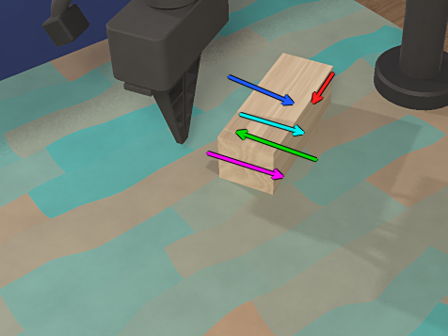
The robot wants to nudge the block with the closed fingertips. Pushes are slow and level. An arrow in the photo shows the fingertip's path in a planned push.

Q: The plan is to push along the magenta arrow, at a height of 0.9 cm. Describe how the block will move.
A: It slides, and turns counterclockwise by about 40° (seen from above).
